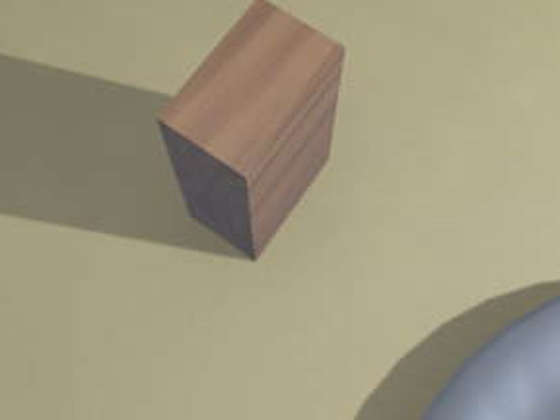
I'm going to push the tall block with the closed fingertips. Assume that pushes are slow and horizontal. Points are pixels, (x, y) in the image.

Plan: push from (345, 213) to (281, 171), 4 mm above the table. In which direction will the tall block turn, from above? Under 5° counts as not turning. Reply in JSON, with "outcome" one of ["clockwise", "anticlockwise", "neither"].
{"outcome": "anticlockwise"}
